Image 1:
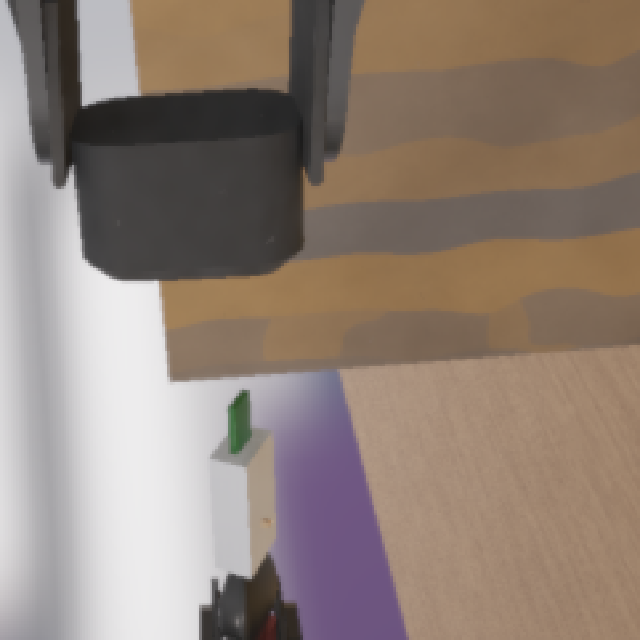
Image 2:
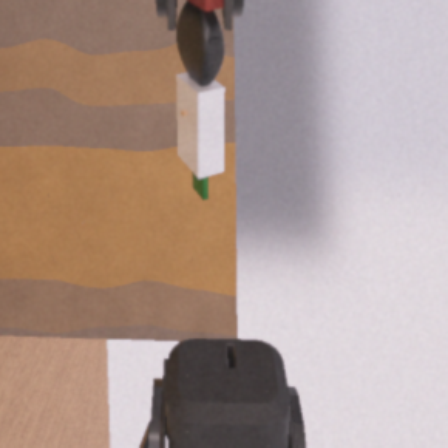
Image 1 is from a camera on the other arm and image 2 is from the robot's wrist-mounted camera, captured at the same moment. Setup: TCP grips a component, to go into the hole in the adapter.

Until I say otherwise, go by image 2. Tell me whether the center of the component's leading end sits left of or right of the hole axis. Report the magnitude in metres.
Left, 0.0065 m

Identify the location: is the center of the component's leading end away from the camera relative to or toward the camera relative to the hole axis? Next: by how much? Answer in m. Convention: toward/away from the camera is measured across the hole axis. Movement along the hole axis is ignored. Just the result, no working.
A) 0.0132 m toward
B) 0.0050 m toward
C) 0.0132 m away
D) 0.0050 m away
C

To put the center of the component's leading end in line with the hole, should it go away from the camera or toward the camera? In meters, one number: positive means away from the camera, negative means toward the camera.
-0.0132

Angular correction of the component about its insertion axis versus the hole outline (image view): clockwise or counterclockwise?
clockwise
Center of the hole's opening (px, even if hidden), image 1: (183, 242)
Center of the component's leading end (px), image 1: (238, 398)
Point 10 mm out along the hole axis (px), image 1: (188, 319)
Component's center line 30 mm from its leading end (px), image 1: (247, 575)
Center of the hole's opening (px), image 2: (231, 355)
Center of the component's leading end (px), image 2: (200, 193)
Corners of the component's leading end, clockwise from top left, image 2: (192, 187), (197, 186), (208, 199), (203, 201)
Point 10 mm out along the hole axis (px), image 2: (231, 317)
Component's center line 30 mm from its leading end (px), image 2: (199, 61)
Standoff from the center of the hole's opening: 0.0294 m
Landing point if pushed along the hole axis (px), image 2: (201, 304)
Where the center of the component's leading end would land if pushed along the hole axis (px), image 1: (228, 198)
